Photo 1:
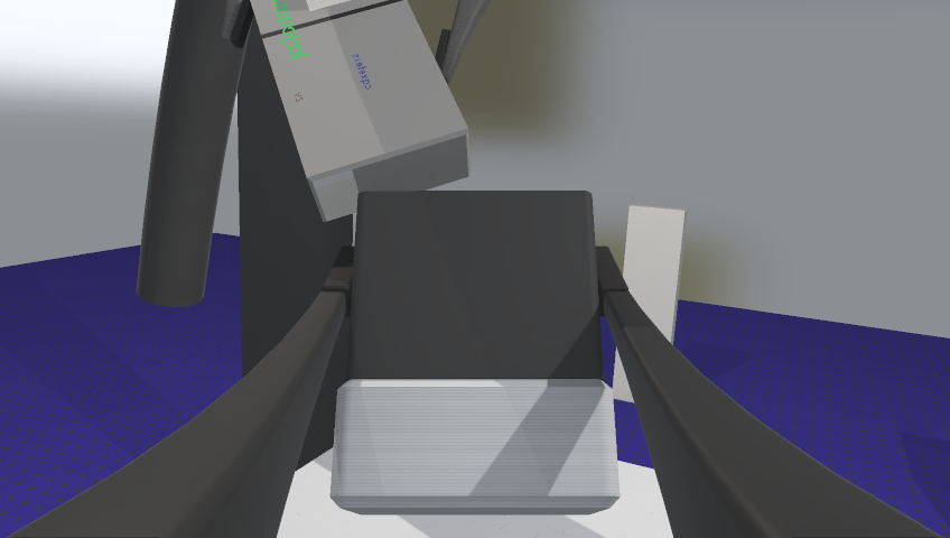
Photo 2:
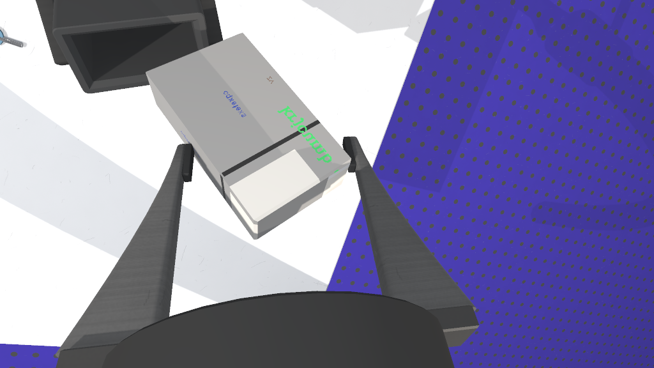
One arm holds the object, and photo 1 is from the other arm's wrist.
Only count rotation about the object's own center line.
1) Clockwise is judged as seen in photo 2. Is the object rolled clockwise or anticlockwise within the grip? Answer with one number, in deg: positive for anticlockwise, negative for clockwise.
-4
